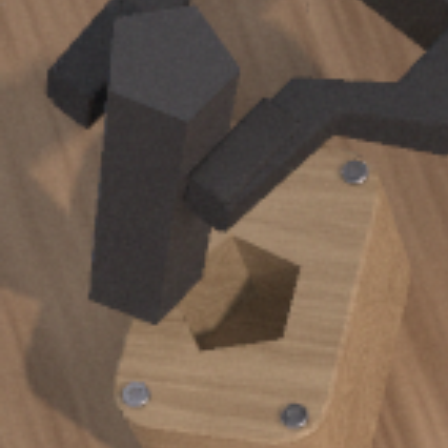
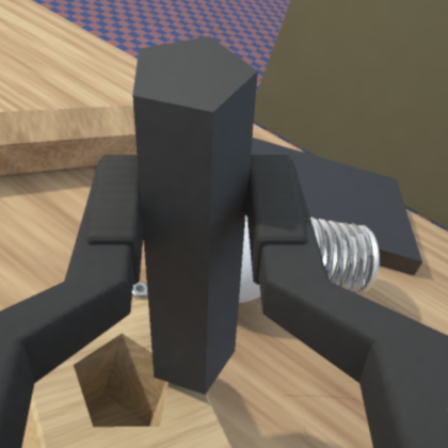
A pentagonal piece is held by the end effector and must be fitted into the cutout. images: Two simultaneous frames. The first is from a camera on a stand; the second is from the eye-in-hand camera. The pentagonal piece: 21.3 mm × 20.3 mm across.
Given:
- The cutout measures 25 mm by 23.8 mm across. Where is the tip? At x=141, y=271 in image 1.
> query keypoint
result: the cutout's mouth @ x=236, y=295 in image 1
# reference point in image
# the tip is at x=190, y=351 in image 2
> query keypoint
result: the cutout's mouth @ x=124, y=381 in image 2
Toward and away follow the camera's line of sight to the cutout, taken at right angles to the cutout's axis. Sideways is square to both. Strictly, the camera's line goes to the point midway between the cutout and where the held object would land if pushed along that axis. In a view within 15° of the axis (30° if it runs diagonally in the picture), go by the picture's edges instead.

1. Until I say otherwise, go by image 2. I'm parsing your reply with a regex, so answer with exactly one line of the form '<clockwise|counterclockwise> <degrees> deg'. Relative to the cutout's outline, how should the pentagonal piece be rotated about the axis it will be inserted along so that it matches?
counterclockwise 26 deg

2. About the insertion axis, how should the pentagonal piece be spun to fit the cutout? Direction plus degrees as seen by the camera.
CCW 26°

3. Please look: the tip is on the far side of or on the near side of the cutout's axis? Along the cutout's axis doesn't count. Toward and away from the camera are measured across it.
Far side

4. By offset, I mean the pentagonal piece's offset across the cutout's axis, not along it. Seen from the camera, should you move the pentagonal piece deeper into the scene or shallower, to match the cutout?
Shallower

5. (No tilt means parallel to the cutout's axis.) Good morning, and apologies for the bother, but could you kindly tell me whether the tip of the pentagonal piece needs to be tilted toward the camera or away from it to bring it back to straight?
Toward

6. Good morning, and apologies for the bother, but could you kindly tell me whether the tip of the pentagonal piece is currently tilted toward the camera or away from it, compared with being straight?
Away

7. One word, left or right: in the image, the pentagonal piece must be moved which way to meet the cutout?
left

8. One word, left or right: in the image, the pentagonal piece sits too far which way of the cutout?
right

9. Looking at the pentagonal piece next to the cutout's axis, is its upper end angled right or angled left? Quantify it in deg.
Left, 12°

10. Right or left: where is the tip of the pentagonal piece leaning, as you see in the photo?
right
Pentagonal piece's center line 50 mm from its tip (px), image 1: x=156, y=159
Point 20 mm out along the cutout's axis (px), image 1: x=213, y=247
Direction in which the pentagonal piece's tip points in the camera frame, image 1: [-0.30, 0.33, 0.89]
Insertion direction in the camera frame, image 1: [-0.02, 0.39, 0.92]
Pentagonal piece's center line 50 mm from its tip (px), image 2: x=190, y=221
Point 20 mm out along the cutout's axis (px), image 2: x=142, y=327
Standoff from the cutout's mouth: 4.6 mm
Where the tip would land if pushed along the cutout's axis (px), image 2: x=186, y=362
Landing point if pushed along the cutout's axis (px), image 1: x=146, y=282
